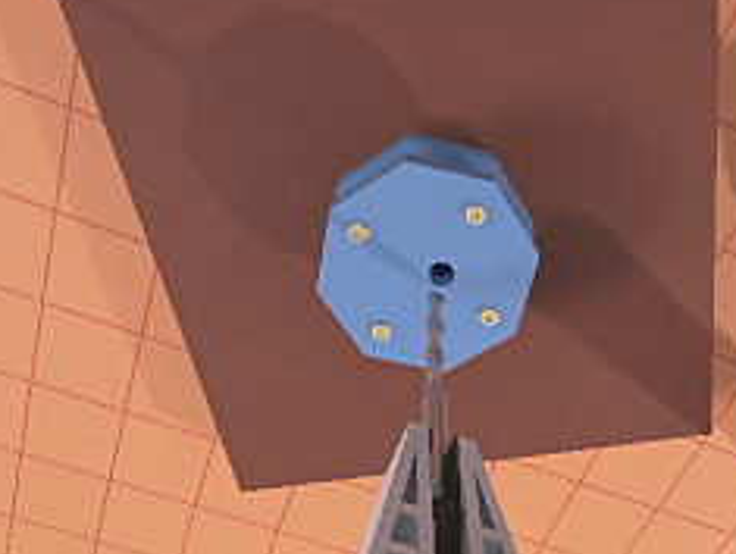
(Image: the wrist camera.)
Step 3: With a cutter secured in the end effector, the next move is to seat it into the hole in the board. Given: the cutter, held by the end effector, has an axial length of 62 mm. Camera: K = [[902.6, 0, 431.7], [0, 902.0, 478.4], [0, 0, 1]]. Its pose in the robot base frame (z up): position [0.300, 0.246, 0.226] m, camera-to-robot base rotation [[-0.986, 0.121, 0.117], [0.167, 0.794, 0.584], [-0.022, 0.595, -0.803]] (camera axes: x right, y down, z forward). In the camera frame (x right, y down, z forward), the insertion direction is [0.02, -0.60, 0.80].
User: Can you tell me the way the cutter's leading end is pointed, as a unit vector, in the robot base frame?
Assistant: [-0.02, -0.14, -0.99]

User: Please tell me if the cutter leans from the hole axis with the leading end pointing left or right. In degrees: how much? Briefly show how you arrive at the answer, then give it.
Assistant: Leading end at [436, 295]
50 mm back along its center line: [433, 444]
If it were straight, that would be at [431, 414]
The difference has a component of 3.3 px right
At about 5.45 px/mm, that's 3.3 / 5.45 = 0.6 mm
Its back end leans asin(0.6 / 50) = 1° that way, so its leading end points left
So: left, 1°

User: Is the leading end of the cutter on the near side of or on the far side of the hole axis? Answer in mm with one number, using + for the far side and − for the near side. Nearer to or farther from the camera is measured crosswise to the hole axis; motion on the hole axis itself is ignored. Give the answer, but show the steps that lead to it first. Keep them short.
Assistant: Leading end at [436, 295], hole at [441, 274]
Gap along the axis ≈ 2.8 mm
Pushed straight in, it lands at [436, 290]
Its miss has a component of 15.7 px to the far side
Scale that way ≈ 4.11 px/mm
Offset = 15.7 / 4.11 = 3.8 mm
So: 3.8

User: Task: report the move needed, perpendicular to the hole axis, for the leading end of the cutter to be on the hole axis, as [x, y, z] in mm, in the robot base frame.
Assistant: [-1.6, -3.6, 0.0]

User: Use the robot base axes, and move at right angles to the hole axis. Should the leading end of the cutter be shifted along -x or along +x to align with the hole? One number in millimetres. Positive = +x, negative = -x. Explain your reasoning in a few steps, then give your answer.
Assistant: Move right ≈ 0.8 mm, along [-0.98, 0.20, 0.00]
Move to the far side ≈ -3.8 mm, along [0.20, 0.98, 0.00]
x: 0.8 × -0.98 + -3.8 × 0.2 = -1.5 mm
So: -1.5

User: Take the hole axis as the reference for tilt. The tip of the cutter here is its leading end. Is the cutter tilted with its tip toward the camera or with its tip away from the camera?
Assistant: It's tilted 8° with its tip toward the camera.

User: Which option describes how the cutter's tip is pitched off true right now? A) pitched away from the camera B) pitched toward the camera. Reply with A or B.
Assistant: B
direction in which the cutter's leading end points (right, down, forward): [0.01, -0.70, 0.71]
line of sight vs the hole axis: 24°
